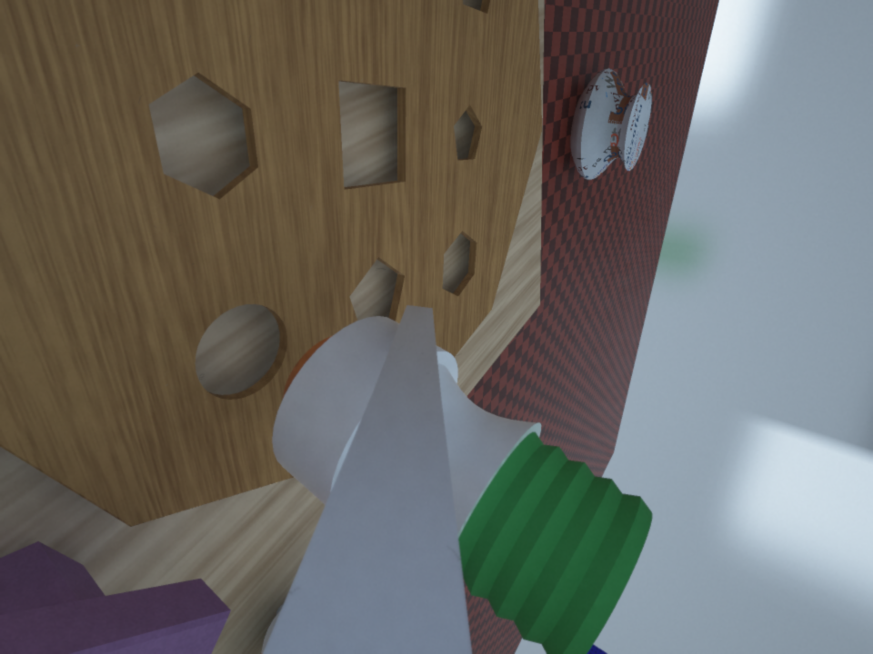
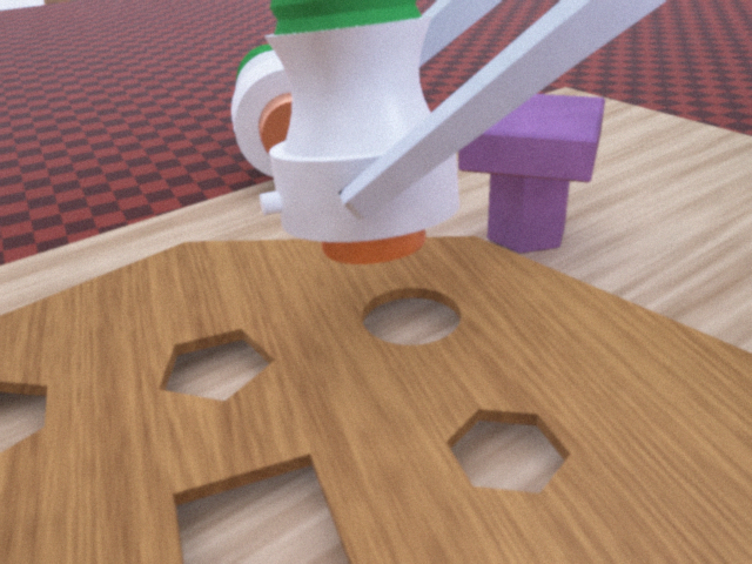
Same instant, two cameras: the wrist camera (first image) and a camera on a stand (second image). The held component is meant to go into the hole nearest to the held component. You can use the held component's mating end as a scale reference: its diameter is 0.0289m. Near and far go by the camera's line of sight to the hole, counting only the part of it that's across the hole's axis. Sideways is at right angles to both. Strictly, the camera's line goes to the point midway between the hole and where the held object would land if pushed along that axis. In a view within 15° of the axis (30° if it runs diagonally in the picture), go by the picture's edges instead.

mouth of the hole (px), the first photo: (245, 352)
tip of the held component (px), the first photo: (323, 377)
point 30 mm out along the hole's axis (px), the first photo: (313, 388)
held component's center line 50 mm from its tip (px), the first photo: (467, 481)
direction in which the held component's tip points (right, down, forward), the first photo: [-0.79, -0.44, 0.43]
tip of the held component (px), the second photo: (374, 246)
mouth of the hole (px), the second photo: (411, 314)
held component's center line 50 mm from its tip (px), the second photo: (351, 58)
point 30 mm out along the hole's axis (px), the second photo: (408, 223)
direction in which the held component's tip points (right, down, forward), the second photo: [0.11, 0.92, 0.37]
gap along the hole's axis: 23 mm
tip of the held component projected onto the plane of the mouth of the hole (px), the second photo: (378, 314)
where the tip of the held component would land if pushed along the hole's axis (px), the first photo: (273, 352)
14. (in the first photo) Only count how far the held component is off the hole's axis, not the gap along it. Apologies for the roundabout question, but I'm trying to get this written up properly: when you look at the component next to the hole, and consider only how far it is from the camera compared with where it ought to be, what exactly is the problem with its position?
It's too far from the camera
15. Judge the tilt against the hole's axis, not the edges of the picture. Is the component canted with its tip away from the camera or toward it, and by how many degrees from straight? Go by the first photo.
Tip toward the camera, 8°
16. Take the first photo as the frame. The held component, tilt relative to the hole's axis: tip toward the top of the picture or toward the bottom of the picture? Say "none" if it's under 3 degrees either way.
up
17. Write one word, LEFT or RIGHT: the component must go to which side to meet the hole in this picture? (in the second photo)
RIGHT
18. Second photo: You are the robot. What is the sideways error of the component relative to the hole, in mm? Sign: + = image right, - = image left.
-10 mm
